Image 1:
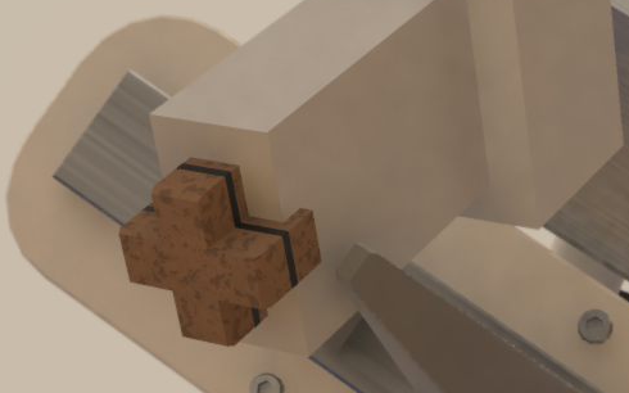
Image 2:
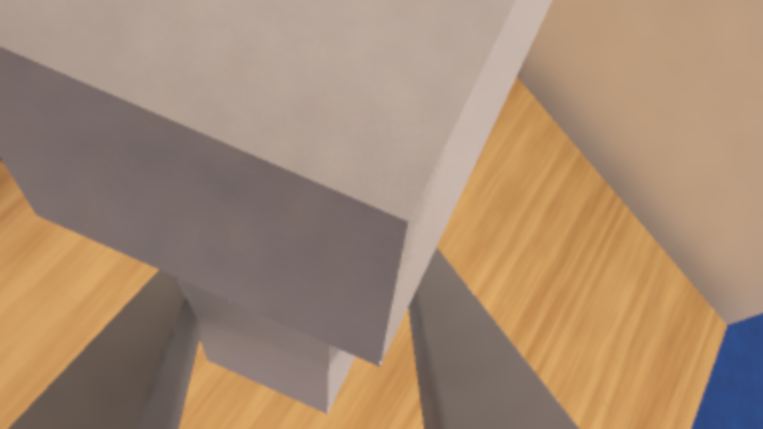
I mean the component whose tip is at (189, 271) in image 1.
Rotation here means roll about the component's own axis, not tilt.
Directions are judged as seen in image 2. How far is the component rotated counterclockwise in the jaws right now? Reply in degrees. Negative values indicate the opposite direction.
-26
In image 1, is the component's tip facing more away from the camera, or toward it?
toward
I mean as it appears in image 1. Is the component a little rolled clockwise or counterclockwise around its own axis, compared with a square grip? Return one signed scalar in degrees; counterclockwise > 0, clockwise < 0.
26
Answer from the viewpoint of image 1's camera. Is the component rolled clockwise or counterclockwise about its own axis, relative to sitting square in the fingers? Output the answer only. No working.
counterclockwise
